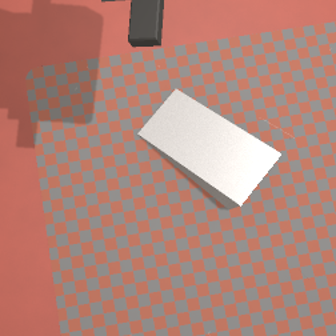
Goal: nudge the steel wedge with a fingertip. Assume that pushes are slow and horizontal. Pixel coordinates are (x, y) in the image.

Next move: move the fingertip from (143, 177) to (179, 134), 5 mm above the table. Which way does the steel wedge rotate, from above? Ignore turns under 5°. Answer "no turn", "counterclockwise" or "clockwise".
clockwise
